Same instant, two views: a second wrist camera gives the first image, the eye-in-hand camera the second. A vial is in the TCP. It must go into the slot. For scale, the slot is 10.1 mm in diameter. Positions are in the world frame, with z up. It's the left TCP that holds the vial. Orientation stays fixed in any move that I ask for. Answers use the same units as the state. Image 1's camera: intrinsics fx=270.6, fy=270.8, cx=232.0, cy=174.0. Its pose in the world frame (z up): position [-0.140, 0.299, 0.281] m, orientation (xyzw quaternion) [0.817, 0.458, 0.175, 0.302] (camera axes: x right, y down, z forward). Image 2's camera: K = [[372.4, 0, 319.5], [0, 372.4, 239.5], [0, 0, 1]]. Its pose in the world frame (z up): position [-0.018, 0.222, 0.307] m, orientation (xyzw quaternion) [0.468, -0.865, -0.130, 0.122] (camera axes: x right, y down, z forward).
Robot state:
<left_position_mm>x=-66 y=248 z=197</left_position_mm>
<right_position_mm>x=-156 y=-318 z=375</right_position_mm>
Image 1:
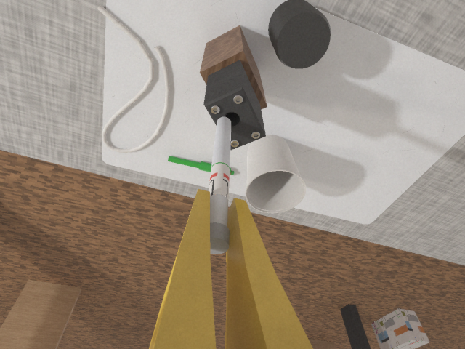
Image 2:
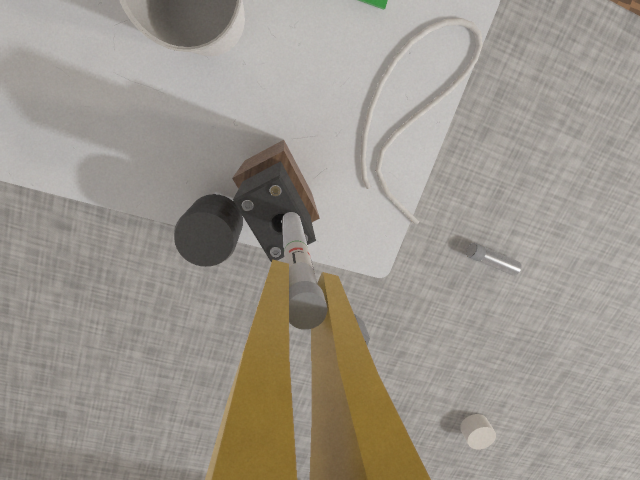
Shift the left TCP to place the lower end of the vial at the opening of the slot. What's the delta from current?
x=1 y=5 z=0
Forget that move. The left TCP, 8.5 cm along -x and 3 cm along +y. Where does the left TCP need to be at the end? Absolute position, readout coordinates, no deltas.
x=-151 y=278 z=197
